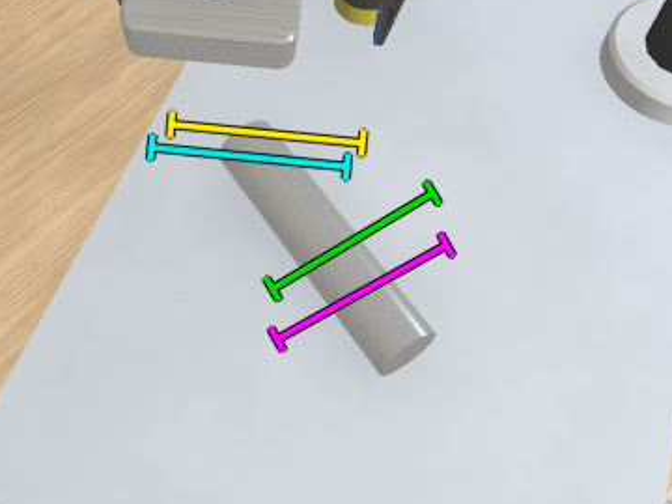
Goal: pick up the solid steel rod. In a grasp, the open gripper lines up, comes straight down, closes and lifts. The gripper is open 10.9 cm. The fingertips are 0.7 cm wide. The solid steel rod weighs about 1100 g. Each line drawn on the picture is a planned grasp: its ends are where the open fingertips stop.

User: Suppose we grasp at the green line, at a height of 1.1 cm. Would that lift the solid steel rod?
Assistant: Yes
